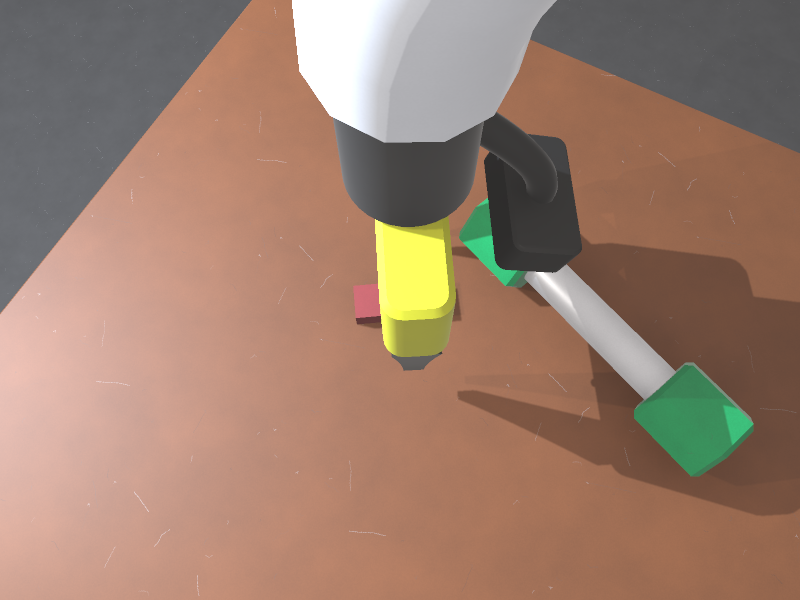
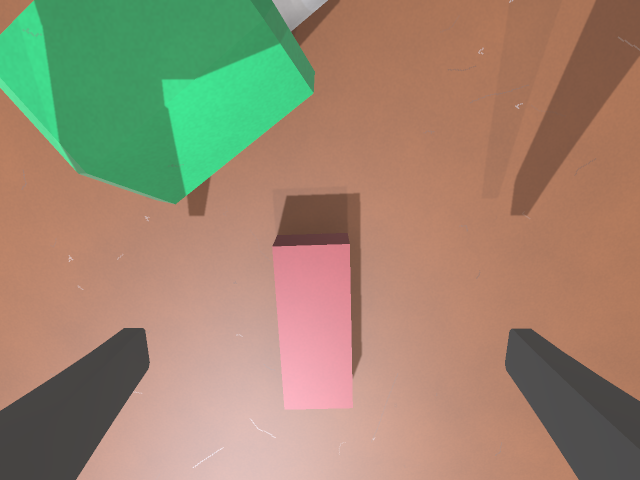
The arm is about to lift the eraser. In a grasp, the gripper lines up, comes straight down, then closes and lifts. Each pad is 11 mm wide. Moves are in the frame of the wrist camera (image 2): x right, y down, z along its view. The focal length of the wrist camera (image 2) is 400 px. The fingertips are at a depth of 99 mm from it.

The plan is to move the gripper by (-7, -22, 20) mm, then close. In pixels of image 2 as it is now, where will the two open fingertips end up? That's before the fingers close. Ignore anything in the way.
(155, 253) and (452, 253)

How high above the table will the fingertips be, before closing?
4 mm

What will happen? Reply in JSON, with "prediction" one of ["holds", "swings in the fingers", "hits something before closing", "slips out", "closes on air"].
{"prediction": "holds"}
